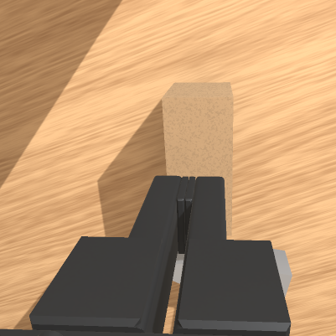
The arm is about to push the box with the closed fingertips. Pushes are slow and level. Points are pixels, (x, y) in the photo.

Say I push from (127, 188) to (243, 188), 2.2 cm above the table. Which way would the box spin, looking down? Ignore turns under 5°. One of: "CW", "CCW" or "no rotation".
CCW

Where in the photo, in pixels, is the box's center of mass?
(201, 155)
